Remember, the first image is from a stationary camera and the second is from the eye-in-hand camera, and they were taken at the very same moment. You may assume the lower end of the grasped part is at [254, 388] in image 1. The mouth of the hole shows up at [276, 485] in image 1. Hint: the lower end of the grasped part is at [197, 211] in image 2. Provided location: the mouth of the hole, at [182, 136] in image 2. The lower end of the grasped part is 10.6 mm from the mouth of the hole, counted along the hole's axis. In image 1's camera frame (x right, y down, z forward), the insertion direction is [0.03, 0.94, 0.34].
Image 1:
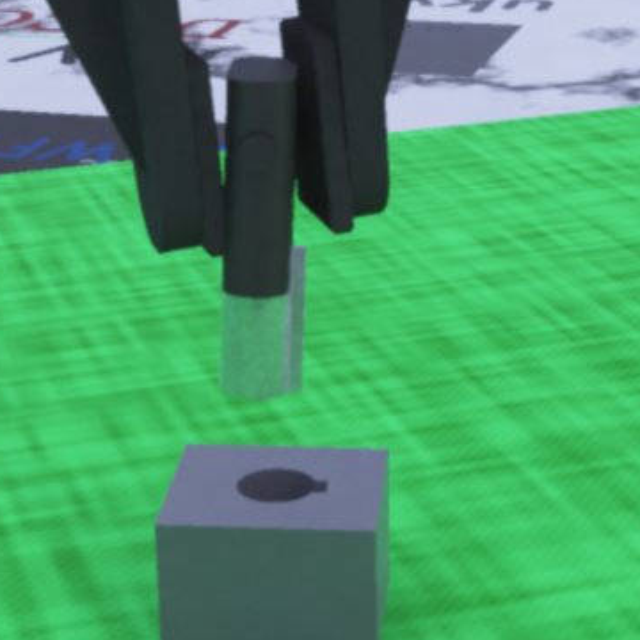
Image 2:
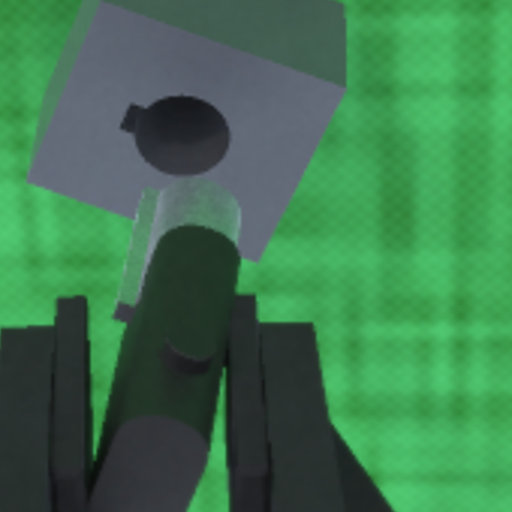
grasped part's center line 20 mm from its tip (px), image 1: [260, 188]
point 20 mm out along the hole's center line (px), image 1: [270, 297]
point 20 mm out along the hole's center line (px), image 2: [167, 277]
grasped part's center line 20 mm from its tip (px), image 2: [164, 381]
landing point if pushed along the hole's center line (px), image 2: [203, 139]
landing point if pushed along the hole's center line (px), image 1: [258, 486]
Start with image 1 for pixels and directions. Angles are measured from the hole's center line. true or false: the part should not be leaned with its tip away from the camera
false
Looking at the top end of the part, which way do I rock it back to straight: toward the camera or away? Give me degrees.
Toward the camera, 4°
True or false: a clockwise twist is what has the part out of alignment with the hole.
False
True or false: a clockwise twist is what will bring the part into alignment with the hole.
True
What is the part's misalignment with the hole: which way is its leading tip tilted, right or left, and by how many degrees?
Left, 3 degrees
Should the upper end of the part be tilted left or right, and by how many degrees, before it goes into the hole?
Left, 3 degrees
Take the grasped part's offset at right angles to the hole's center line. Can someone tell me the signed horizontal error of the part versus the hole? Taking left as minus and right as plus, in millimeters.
-2 mm
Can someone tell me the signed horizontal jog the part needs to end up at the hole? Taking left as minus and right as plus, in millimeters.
+2 mm
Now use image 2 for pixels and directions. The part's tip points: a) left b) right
b
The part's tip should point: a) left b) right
a
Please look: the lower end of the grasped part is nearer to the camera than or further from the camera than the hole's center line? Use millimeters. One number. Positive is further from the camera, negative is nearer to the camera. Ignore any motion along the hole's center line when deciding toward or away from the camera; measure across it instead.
0
